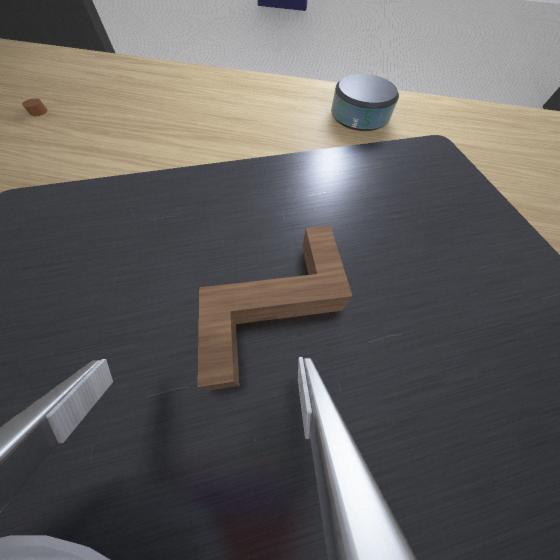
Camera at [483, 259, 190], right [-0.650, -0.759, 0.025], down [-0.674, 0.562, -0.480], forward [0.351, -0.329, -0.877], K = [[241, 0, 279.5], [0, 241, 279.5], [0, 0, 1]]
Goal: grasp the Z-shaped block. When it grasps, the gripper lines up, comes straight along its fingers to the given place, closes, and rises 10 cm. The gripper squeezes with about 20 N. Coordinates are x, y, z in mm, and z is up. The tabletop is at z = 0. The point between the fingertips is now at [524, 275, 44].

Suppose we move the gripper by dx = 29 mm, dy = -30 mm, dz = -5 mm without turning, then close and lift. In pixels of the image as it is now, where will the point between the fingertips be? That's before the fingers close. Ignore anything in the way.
[223, 304]

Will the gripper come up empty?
Yes.
